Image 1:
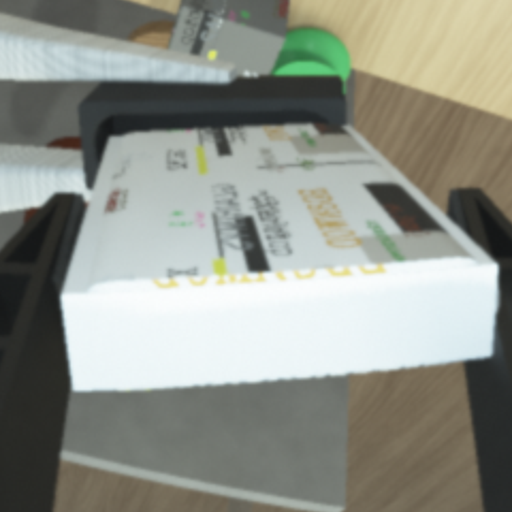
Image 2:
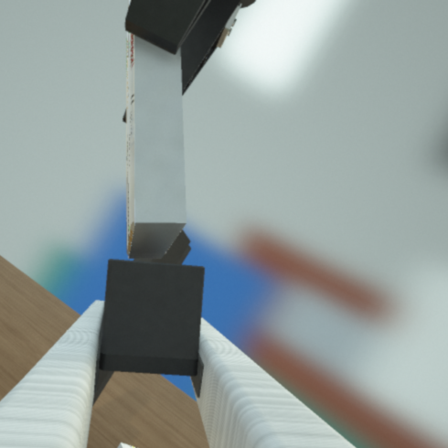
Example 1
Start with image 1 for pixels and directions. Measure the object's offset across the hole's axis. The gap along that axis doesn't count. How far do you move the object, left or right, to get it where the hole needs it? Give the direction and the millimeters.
6.5 mm left
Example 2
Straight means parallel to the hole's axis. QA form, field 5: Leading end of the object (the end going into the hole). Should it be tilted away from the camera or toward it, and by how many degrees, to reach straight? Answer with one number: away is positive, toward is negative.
-7°
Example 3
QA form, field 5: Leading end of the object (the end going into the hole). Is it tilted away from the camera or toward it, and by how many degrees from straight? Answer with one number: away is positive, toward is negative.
7°
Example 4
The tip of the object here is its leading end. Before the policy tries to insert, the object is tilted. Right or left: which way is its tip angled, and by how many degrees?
Left, 7 degrees
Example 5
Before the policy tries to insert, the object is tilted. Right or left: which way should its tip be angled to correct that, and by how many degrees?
Right, 7 degrees
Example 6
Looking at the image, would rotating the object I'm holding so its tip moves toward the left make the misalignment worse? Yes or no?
Yes
